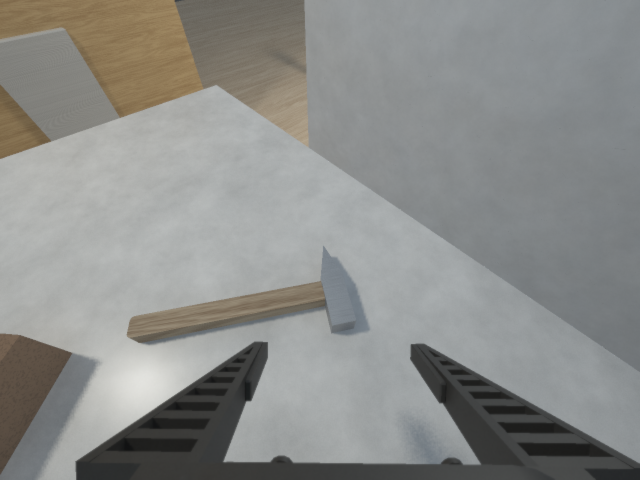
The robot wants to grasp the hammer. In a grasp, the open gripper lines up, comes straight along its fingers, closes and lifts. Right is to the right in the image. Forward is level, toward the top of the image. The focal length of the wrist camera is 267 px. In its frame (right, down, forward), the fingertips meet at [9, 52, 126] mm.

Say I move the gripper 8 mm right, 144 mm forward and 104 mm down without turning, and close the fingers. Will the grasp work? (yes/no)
no

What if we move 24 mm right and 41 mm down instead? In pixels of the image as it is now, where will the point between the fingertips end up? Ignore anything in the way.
[374, 368]

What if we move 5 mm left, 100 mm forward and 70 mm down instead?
[323, 254]
